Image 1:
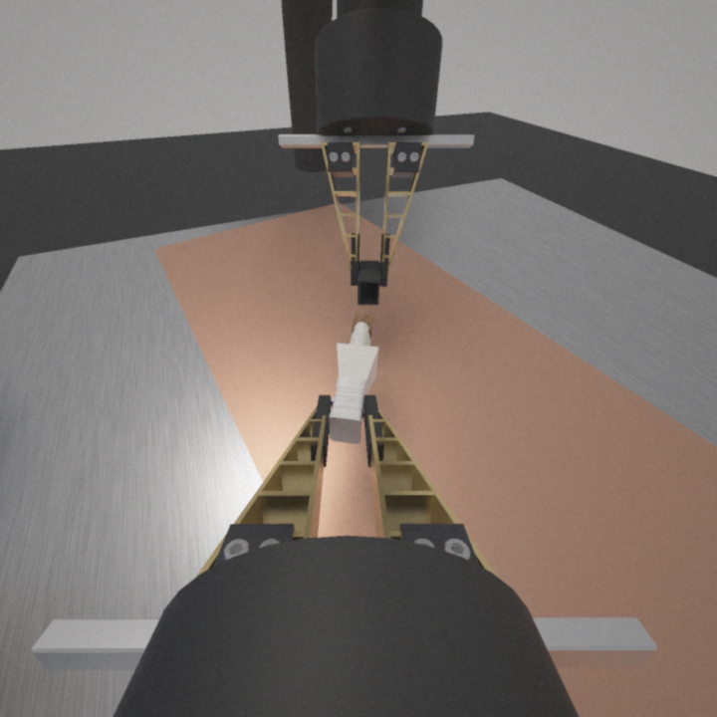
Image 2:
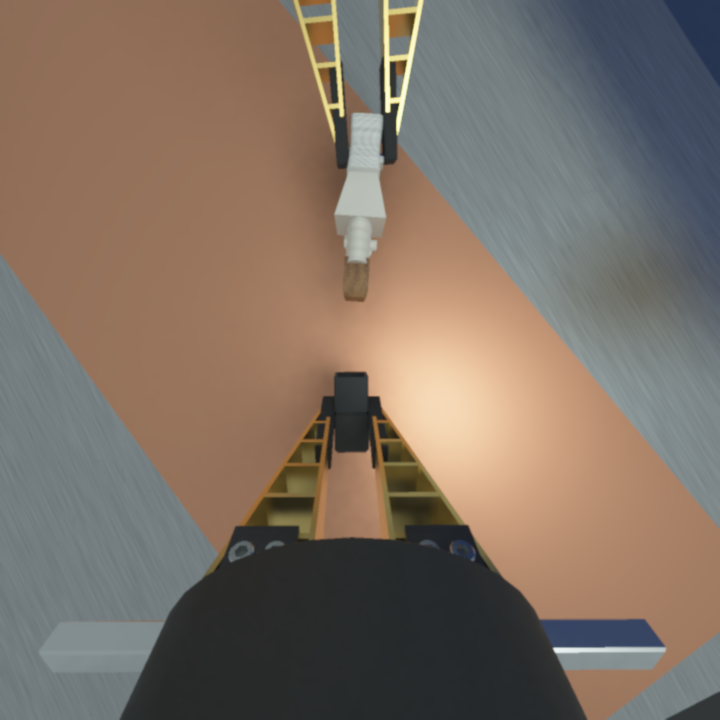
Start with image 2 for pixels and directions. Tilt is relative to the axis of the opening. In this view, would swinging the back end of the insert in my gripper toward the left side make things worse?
No

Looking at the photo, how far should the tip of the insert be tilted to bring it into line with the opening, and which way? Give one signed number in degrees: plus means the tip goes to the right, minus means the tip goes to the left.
4°

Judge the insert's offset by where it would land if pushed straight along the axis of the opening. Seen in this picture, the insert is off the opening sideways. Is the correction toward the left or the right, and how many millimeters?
Toward the left, 2 mm

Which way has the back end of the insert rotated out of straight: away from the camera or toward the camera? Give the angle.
Away from the camera, 4°

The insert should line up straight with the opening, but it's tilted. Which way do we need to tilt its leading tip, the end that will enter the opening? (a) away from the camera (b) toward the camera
a

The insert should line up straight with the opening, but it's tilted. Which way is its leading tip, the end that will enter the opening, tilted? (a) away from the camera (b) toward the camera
b
